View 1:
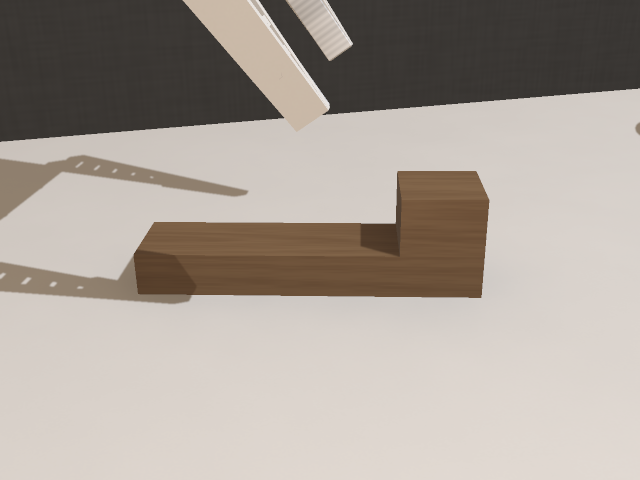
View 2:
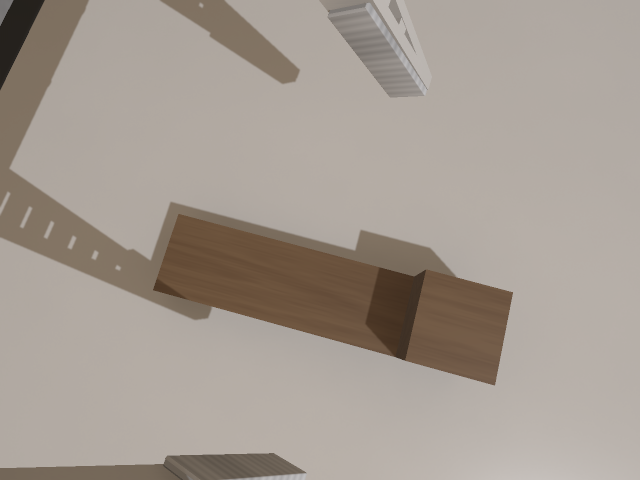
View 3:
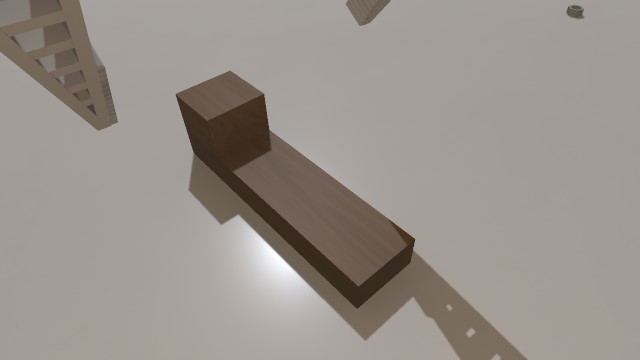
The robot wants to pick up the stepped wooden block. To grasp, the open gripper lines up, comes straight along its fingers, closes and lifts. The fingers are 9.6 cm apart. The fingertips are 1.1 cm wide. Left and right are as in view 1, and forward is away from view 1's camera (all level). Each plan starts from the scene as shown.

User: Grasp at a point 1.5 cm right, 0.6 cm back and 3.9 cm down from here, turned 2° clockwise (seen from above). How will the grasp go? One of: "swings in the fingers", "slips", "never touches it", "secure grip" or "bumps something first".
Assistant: never touches it

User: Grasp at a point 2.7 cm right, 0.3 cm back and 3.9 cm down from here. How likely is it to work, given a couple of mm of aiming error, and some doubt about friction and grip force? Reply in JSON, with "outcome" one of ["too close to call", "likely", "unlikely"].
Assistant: {"outcome": "likely"}

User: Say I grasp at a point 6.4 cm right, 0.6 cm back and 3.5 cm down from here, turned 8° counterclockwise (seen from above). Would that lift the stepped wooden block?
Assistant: No

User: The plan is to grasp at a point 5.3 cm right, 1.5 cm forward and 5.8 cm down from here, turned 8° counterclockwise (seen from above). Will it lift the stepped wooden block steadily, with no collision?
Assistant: Yes.

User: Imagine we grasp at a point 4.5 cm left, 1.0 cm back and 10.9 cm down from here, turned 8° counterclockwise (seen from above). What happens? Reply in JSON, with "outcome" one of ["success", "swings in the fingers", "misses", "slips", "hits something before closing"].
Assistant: {"outcome": "hits something before closing"}
